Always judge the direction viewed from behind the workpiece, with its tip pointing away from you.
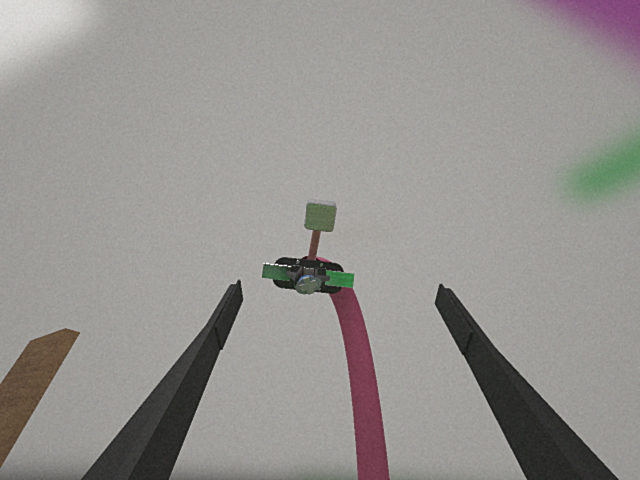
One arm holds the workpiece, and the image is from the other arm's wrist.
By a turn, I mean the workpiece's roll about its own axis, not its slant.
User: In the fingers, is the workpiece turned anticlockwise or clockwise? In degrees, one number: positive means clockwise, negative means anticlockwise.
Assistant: 25
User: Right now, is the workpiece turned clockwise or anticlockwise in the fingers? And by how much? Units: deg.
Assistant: clockwise, 25°
